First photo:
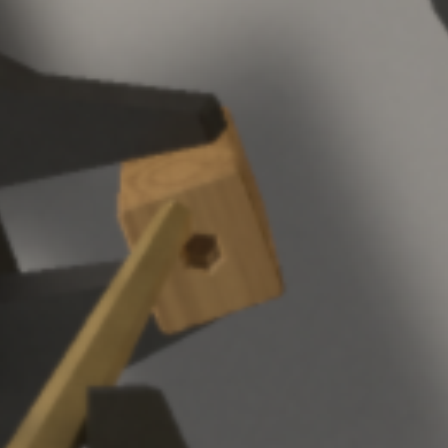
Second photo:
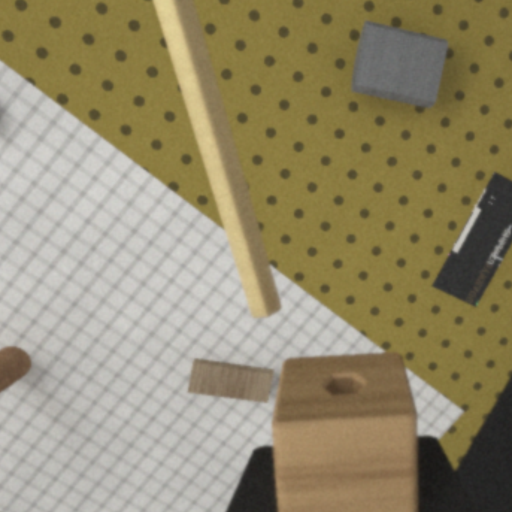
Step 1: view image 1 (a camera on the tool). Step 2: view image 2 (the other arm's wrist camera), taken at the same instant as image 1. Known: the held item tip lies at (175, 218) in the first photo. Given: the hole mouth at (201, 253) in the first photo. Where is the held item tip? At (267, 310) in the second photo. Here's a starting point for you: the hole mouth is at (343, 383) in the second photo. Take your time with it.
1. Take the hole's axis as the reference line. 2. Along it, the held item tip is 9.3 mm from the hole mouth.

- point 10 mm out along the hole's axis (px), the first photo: (205, 294)
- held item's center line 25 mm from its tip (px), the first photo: (134, 291)
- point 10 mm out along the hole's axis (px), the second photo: (340, 300)
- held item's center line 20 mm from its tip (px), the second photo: (211, 126)
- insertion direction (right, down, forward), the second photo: [0.02, 0.97, 0.24]
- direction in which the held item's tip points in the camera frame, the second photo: [0.19, 0.92, 0.33]
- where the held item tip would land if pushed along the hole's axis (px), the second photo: (272, 388)
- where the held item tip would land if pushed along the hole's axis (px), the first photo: (174, 185)
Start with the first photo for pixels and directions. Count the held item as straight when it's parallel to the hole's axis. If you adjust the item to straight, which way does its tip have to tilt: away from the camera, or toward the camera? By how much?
Toward the camera, 9 degrees
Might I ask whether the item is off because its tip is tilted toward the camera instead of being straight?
No
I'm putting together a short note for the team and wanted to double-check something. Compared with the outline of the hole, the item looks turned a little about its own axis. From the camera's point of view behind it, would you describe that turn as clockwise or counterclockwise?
Clockwise
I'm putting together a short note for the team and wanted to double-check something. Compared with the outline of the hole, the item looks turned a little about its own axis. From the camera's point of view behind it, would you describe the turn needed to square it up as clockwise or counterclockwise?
Counterclockwise
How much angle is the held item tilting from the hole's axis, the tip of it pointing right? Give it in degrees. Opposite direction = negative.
8
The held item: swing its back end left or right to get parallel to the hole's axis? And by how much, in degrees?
8° right
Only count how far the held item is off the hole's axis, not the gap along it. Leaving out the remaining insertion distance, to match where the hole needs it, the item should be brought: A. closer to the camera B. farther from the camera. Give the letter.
B
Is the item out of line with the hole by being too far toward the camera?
Yes
